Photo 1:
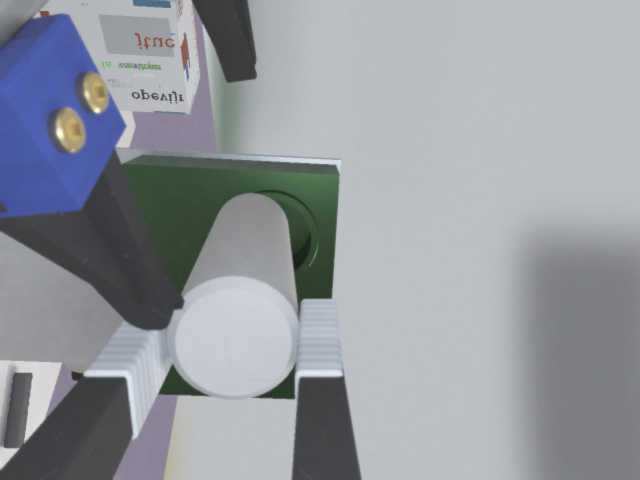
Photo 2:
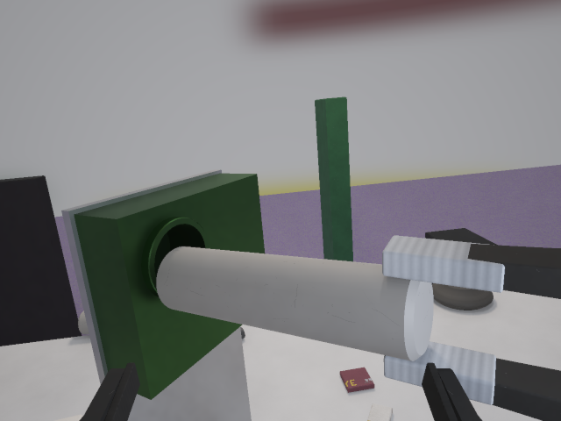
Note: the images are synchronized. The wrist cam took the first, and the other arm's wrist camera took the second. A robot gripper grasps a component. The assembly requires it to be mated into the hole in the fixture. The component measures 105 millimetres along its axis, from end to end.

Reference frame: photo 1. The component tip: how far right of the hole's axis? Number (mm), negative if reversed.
-7.8
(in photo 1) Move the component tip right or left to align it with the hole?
Right
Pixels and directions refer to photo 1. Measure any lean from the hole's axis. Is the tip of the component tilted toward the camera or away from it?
away
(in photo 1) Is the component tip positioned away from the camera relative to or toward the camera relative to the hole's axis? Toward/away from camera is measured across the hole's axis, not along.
Toward
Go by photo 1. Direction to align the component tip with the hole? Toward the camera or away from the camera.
Away
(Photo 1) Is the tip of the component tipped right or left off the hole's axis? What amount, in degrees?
Left, 3°
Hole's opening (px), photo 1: (270, 239)
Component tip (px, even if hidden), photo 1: (252, 228)
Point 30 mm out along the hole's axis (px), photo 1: (264, 263)
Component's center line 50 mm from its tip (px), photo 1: (246, 266)
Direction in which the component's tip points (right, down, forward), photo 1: [-0.08, -0.24, 0.97]
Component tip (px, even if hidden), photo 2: (178, 277)
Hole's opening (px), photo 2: (181, 258)
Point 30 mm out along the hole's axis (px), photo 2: (235, 267)
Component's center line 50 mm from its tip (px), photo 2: (272, 291)
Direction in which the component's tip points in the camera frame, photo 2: [-0.83, -0.01, 0.55]
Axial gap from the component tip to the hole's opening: 0.9 mm
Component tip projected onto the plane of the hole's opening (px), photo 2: (176, 277)
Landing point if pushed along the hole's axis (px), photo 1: (252, 227)
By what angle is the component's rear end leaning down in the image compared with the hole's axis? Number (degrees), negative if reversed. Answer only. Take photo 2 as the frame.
-2
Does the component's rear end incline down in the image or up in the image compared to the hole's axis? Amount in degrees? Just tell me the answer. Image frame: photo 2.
Up, 2°
